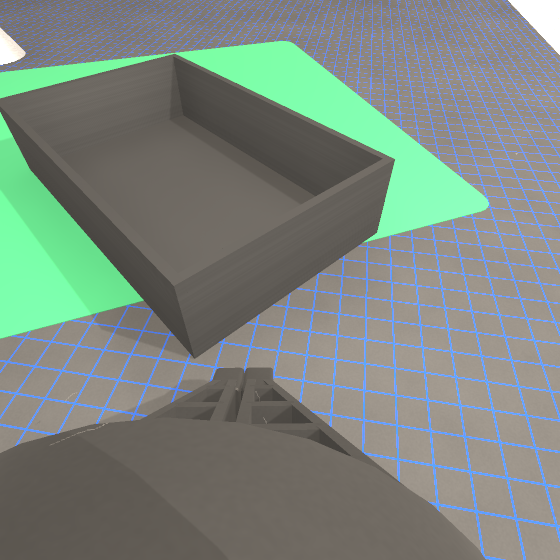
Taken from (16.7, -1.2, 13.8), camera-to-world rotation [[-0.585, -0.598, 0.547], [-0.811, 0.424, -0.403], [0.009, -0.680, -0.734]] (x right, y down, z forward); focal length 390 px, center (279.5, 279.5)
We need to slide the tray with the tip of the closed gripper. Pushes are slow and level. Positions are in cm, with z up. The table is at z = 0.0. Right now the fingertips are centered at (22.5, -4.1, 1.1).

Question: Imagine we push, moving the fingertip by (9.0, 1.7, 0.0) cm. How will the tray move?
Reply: It slides, and turns clockwise by about 20° (seen from above).
